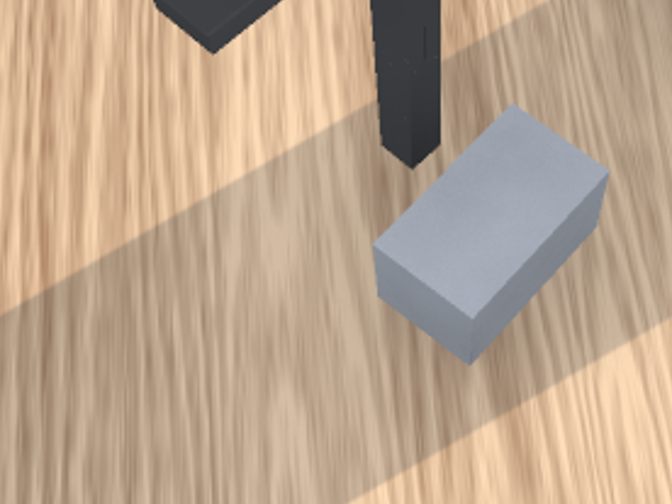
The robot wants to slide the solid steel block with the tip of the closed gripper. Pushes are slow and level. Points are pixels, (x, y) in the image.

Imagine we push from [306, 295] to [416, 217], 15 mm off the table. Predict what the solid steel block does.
It slides along with almost no turn.
